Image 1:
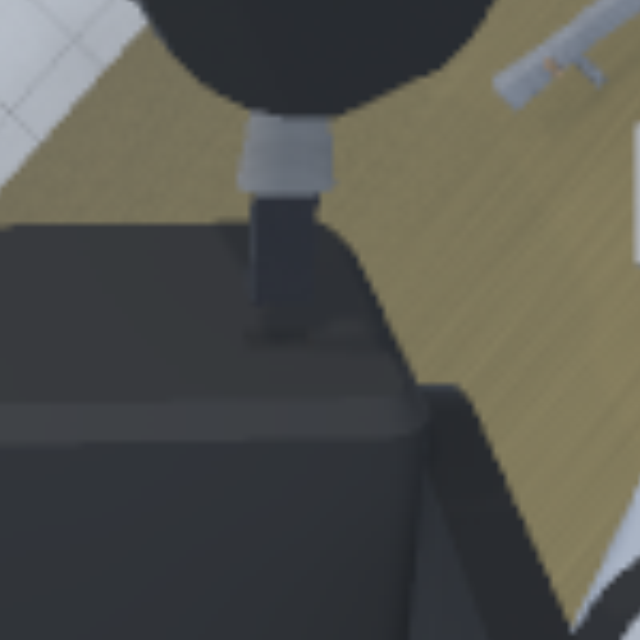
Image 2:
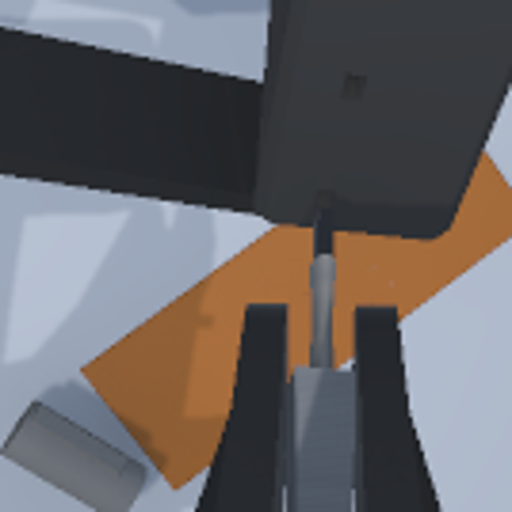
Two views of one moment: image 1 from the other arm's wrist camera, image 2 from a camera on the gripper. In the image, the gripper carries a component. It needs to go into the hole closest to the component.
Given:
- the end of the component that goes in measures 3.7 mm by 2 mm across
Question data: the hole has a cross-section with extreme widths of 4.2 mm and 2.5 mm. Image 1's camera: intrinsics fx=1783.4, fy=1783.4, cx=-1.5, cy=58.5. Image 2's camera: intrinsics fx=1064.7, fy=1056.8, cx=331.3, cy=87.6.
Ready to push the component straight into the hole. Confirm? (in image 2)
Yes. It's lined up and straight, so guide it straight in.

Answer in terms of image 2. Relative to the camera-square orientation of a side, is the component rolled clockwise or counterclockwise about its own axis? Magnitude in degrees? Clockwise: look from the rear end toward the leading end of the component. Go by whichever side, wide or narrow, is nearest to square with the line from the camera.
Hard to tell from this view: somewhere between 53° clockwise and 2° clockwise. I'd look again from closer, or from another side.

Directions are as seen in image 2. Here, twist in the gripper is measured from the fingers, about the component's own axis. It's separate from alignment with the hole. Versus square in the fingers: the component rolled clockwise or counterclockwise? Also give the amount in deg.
Can't tell exactly from this view: probably between 25° clockwise and 6° counterclockwise. A closer look or another angle would help.
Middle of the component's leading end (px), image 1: [279, 297]
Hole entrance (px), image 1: [278, 338]
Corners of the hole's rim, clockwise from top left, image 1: [241, 329], [308, 328], [315, 348], [247, 349]
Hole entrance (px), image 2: [324, 199]
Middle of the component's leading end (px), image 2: [323, 217]
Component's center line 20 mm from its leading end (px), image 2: [321, 359]
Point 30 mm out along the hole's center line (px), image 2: [318, 418]
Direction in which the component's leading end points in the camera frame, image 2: [0.01, -0.73, 0.68]
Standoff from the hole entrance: 2.9 mm
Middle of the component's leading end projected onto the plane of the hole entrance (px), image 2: [324, 199]
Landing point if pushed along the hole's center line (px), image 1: [276, 338]
